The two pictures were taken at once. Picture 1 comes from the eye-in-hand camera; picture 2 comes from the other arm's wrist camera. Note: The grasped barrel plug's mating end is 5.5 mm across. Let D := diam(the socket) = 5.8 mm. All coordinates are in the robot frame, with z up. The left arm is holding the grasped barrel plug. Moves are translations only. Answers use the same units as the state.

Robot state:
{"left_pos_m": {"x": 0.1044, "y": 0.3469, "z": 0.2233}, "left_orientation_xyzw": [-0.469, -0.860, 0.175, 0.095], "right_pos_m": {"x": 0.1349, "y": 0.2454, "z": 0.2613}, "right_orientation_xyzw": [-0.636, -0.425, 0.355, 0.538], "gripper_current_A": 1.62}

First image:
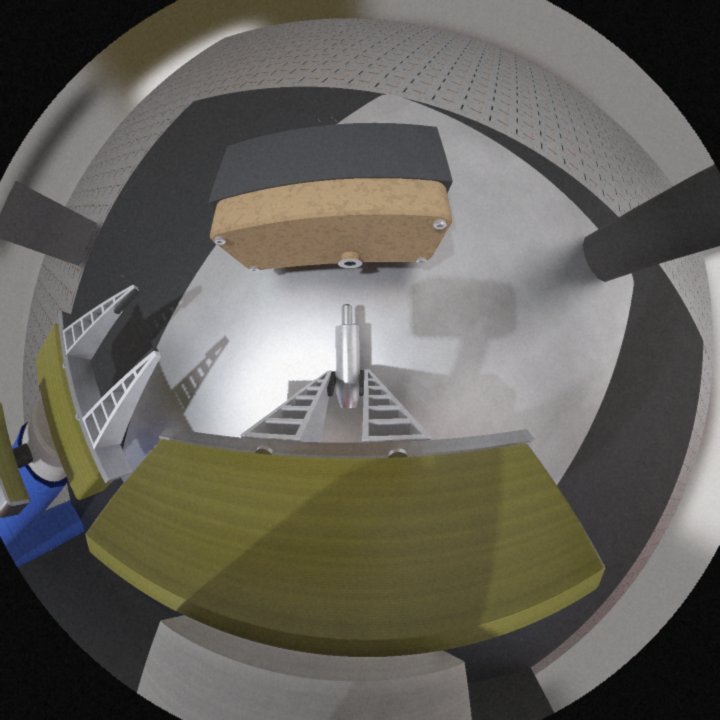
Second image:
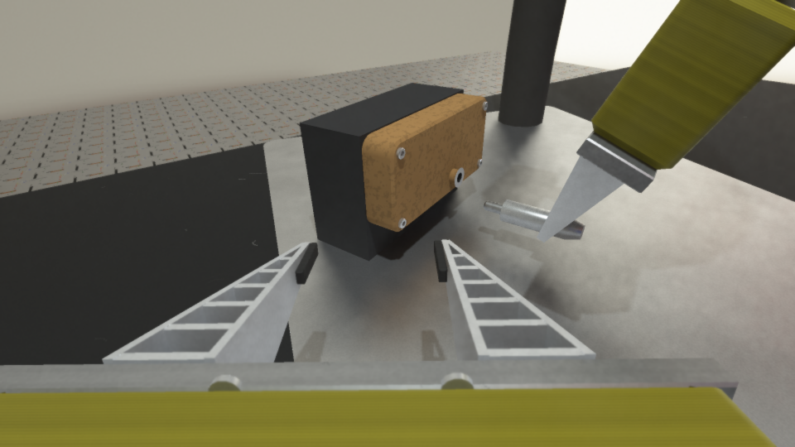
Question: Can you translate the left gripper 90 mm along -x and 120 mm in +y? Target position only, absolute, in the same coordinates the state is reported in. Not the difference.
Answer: {"x": 0.0144, "y": 0.4669, "z": 0.2233}
